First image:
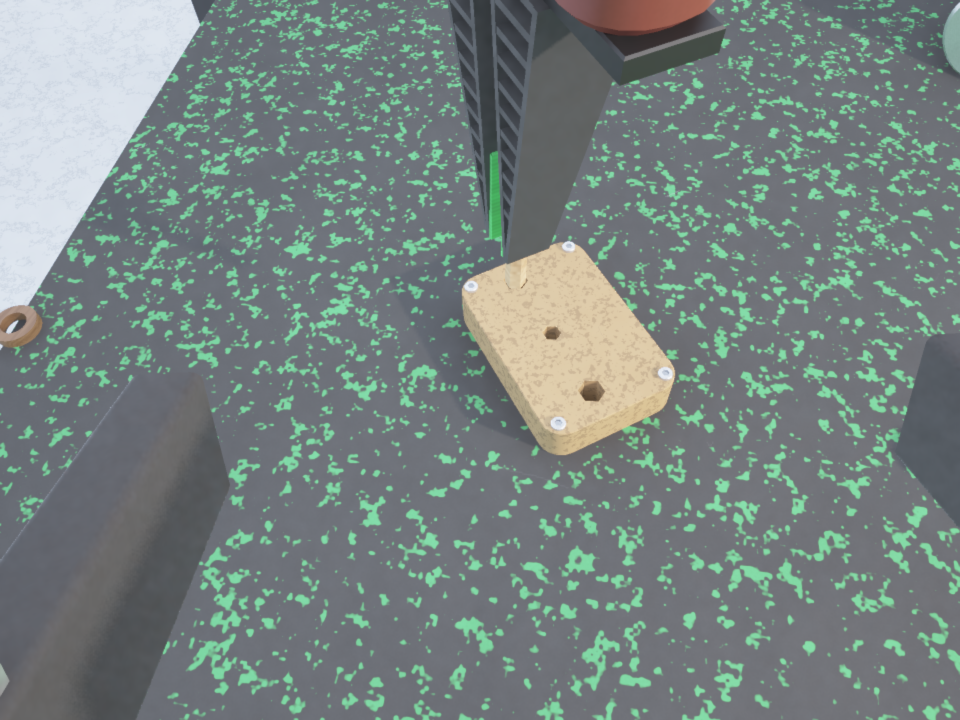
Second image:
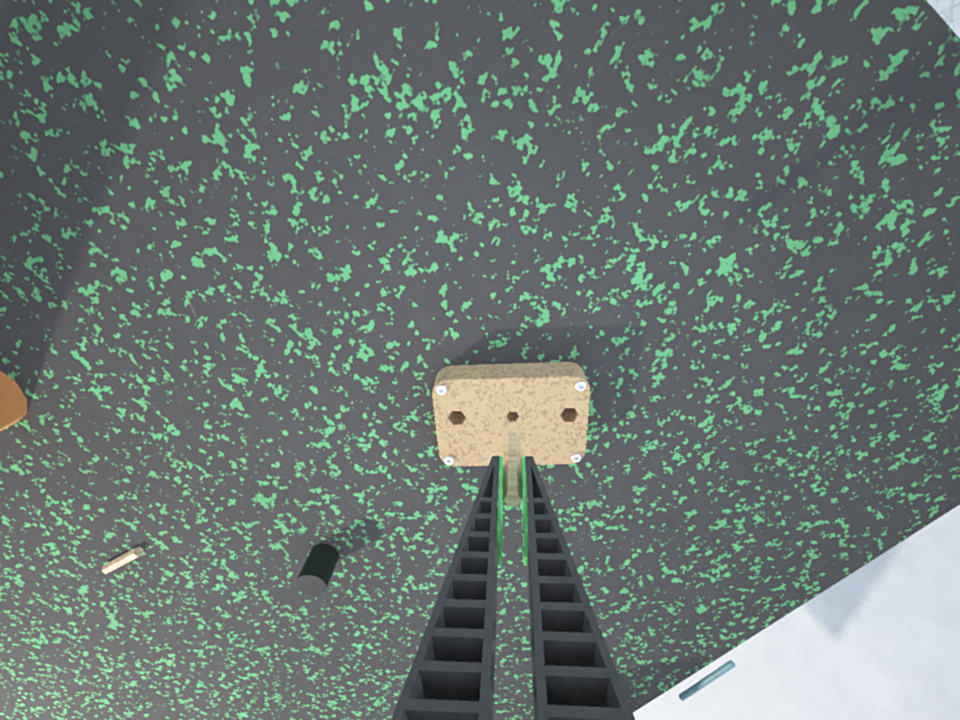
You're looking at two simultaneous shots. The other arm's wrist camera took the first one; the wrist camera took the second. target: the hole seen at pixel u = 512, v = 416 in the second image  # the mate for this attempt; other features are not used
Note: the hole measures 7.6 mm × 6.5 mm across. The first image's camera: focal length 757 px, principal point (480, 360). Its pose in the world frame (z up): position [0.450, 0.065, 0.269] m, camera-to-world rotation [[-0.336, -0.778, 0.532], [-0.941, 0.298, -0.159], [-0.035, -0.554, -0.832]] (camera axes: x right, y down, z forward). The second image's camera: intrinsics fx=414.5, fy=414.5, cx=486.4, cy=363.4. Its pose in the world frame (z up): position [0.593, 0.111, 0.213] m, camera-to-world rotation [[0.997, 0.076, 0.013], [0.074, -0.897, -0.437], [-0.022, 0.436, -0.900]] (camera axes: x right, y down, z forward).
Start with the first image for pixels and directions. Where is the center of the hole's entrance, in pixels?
(551, 332)

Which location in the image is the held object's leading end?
(515, 281)

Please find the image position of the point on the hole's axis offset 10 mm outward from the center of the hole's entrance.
(552, 318)

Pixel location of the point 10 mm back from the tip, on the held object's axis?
(516, 263)

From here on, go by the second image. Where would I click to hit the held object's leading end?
(512, 437)

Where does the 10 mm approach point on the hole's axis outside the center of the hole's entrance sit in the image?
(513, 426)

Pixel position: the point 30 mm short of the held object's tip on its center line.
(512, 485)

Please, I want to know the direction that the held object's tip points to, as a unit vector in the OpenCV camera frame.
[0.05, -0.45, 0.89]

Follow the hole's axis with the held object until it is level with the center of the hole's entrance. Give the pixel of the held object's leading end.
(509, 388)

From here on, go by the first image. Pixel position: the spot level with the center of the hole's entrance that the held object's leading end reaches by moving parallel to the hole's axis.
(514, 352)

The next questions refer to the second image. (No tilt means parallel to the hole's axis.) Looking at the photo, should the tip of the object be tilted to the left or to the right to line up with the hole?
To the left.

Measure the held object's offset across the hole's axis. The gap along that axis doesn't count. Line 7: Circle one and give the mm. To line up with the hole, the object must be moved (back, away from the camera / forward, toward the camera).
Back, away from the camera, 17.9 mm

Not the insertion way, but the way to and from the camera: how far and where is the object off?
17.9 mm too close to the camera

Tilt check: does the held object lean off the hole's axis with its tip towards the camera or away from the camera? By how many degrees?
Towards, 1°

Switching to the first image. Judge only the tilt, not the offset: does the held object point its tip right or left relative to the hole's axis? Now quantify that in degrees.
Left, 2°
